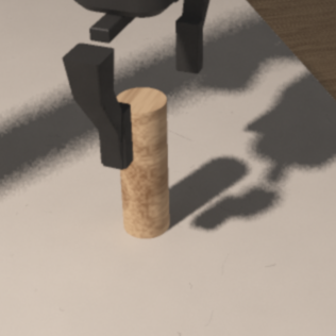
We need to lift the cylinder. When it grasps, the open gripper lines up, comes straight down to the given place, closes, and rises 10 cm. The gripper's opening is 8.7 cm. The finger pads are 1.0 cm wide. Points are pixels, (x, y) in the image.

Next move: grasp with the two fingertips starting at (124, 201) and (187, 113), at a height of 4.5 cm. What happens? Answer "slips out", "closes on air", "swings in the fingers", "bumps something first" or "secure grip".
secure grip
